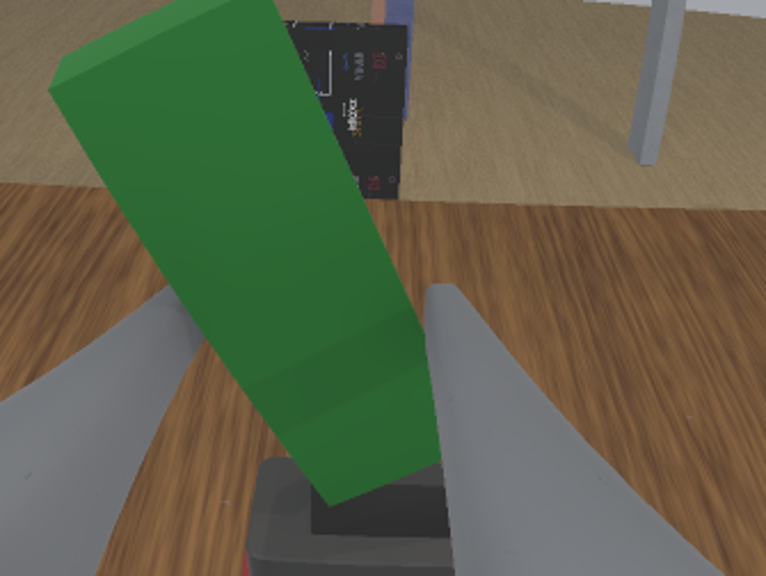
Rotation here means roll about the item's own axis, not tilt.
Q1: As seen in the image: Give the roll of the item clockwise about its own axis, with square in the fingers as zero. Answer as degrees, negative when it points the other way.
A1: -14
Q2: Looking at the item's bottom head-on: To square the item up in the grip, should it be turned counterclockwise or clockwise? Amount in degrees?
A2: Counterclockwise, 14°
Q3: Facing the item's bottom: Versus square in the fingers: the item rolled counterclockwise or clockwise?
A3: Clockwise
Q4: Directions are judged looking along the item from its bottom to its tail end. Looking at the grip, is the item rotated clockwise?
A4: Yes
